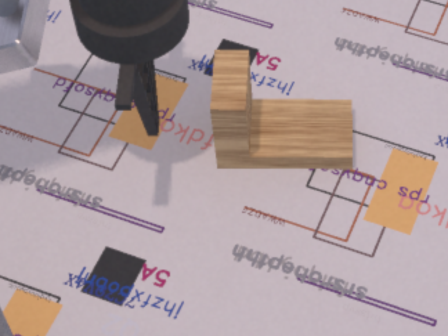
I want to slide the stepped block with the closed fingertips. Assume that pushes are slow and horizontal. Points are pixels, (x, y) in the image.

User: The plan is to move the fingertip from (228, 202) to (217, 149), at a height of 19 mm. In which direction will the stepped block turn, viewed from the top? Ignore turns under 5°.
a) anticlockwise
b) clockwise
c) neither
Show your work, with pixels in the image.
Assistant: In the image, it goes mostly up.
The center of mass is at (260, 119).
The push's line passes left of the center of mass.
Pushing up, left of the center of mass, turns it clockwise.
Answer: b
